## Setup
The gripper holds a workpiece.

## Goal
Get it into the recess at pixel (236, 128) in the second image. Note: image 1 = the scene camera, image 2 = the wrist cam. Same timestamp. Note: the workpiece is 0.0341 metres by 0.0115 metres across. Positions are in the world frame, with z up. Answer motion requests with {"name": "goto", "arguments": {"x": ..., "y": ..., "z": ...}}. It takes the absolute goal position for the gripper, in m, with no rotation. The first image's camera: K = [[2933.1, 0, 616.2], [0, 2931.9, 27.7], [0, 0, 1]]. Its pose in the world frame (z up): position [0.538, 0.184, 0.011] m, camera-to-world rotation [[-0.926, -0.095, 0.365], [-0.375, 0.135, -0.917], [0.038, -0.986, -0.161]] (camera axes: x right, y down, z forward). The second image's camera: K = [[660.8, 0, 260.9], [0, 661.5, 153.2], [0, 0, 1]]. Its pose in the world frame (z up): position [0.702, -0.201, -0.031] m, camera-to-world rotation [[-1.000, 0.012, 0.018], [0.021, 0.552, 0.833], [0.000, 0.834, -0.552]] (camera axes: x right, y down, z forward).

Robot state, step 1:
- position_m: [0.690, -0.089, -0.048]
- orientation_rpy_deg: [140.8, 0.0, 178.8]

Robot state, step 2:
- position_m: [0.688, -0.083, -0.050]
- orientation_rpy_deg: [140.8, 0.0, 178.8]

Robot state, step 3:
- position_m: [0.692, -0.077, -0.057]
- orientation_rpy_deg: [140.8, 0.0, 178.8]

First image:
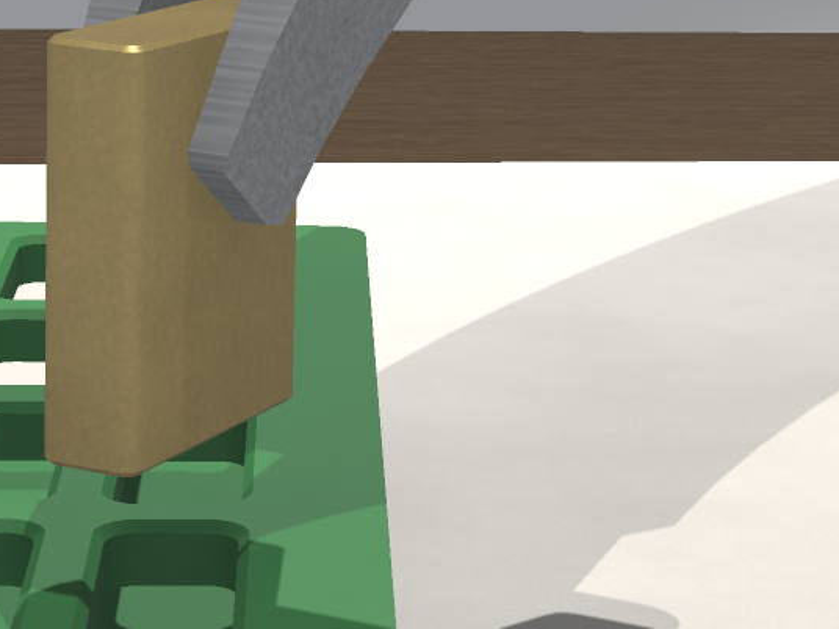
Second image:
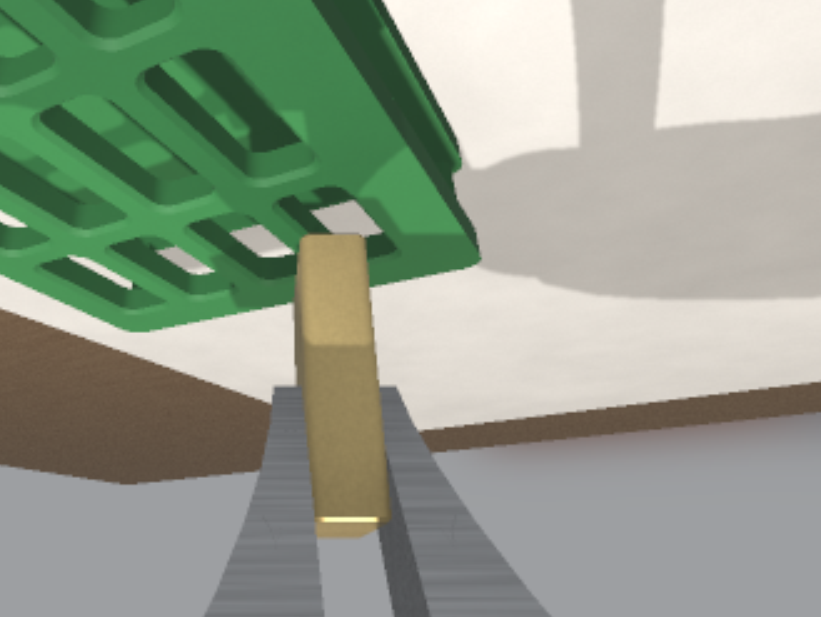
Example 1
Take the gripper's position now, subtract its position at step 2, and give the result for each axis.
[0.004, 0.006, -0.007]
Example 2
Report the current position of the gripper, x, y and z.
[0.692, -0.077, -0.057]
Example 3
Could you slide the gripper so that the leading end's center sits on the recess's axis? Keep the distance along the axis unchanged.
{"name": "goto", "arguments": {"x": 0.708, "y": -0.107, "z": -0.057}}
